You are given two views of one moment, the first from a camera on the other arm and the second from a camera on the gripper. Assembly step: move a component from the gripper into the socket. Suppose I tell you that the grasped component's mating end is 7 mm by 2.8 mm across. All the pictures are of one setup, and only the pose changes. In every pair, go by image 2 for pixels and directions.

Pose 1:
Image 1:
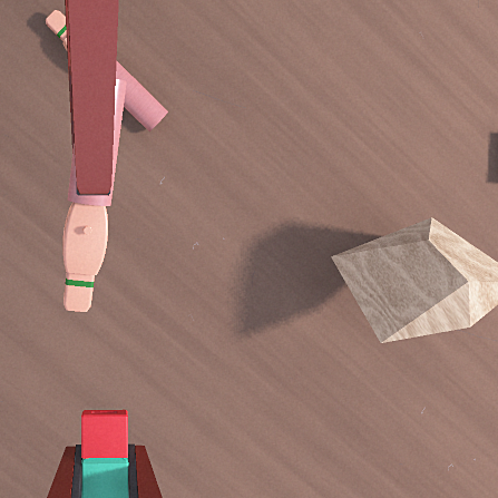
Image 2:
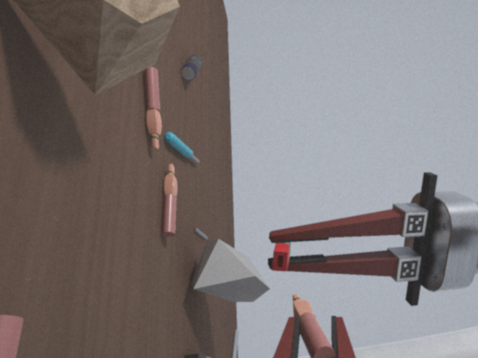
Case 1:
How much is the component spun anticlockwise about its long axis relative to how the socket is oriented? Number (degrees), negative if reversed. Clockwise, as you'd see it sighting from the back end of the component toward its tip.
6.9
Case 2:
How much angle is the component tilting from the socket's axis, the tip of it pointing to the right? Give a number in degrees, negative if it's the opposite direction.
-13.1
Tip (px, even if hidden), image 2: [294, 299]
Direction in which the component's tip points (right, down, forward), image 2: [-0.27, -0.14, 0.95]

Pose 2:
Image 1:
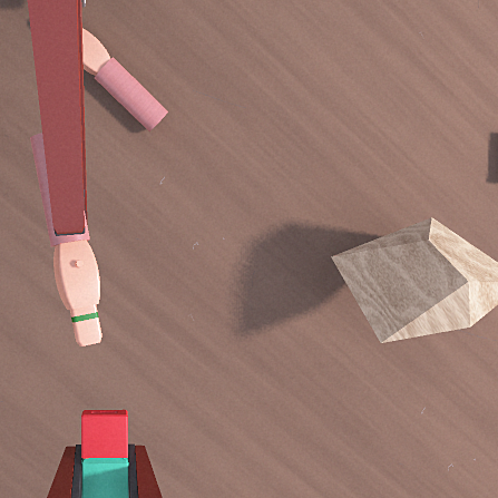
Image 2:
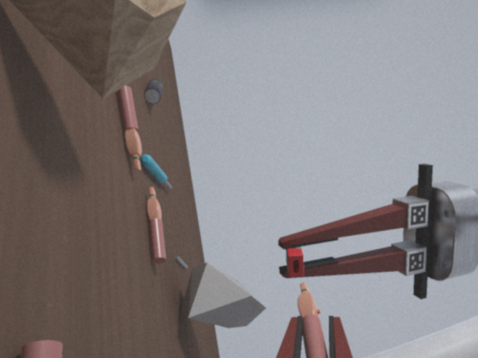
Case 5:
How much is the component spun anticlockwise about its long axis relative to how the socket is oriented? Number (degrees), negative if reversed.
18.4
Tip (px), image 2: [304, 286]
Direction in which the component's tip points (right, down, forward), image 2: [-0.16, -0.37, 0.92]

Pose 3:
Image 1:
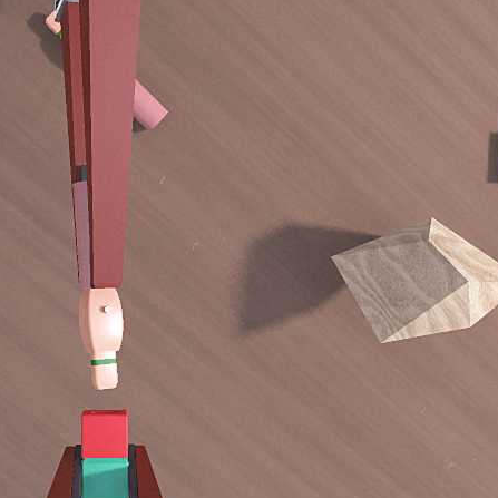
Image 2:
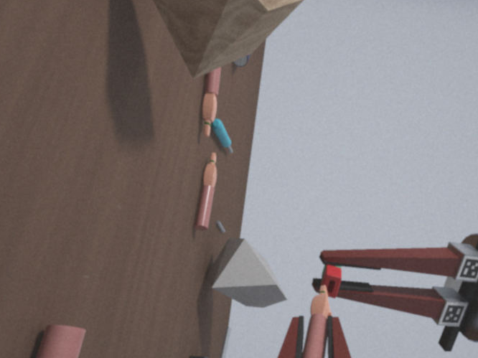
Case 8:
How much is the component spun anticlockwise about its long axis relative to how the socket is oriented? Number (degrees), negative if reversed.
25.8
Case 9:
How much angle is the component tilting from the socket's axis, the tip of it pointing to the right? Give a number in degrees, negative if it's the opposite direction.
3.6
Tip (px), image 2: [324, 290]
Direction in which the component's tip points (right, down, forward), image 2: [0.08, -0.30, 0.95]

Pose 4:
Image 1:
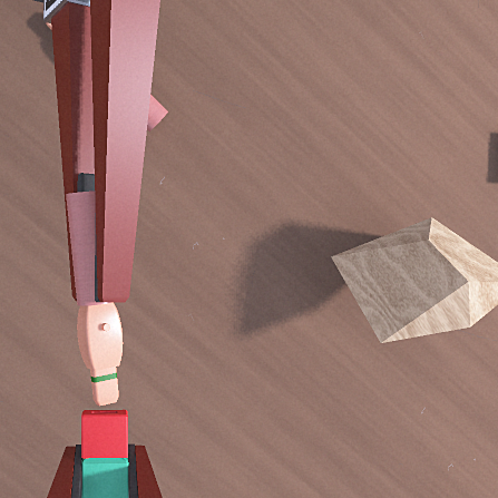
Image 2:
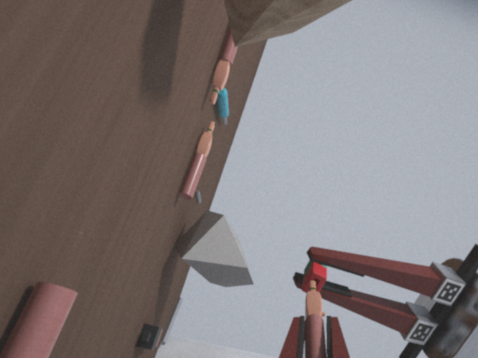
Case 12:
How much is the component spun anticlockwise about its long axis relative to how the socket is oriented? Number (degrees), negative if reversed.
25.2
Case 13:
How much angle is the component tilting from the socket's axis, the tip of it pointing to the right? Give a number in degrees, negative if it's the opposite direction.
-4.0
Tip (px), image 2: [312, 285]
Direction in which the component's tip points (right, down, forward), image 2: [-0.07, -0.40, 0.91]

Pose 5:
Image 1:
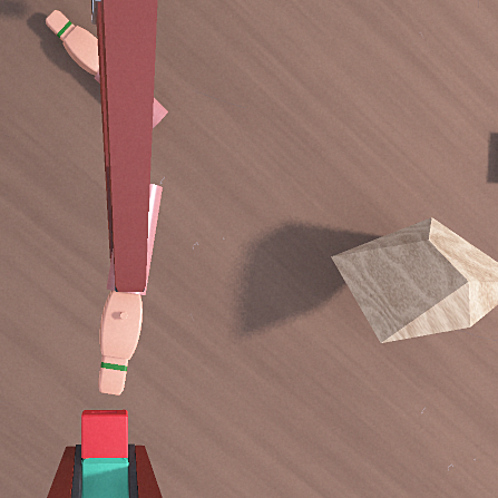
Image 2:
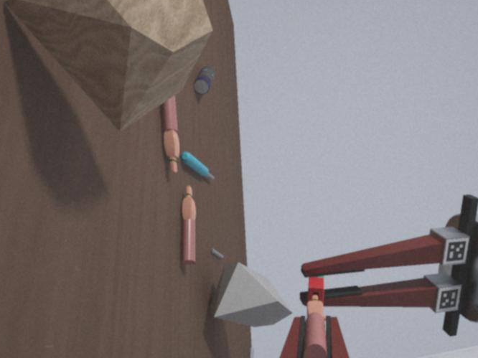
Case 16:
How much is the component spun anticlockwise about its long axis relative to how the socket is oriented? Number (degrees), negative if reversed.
3.5
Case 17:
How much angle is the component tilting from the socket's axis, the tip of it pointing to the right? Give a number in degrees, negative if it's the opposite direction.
-0.8
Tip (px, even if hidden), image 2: [314, 301]
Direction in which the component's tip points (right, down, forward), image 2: [-0.03, -0.10, 0.99]

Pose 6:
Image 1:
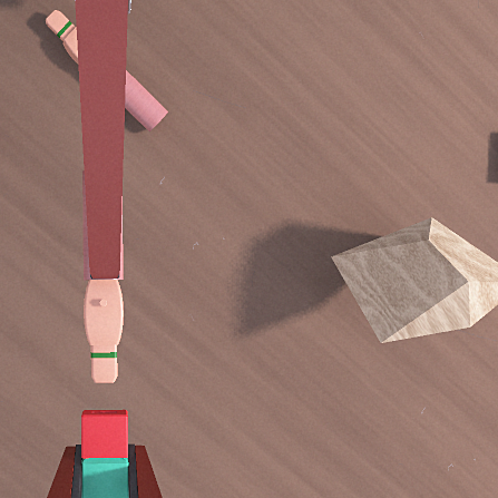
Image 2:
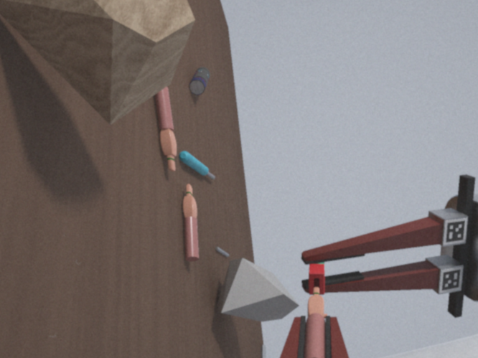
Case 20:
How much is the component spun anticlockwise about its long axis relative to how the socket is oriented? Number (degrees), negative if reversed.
0.0
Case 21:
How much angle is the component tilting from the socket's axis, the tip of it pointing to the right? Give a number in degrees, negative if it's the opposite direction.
0.0
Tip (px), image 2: [316, 292]
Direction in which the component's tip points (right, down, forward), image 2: [-0.01, -0.26, 0.97]
